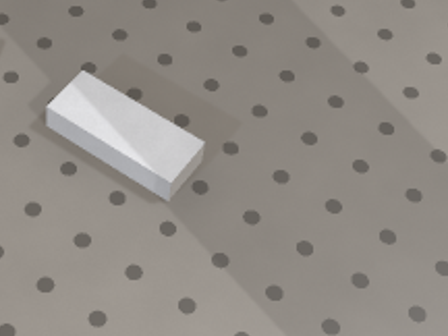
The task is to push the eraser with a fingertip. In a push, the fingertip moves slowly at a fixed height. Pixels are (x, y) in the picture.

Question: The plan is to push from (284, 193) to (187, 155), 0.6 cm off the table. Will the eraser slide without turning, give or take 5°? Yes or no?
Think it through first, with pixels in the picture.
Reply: In the picture, it goes mostly left.
The center of mass is at (124, 134).
The push's line passes through the center of mass.
Pushing left, through the center of mass, slides it with almost no turn.
Answer: Yes
